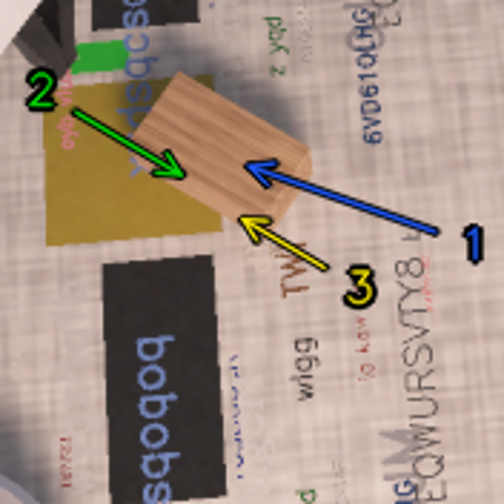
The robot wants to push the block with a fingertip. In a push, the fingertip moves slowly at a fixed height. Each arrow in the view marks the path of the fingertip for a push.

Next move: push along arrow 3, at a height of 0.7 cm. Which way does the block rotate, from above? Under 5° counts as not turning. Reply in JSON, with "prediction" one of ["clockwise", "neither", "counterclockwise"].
{"prediction": "clockwise"}
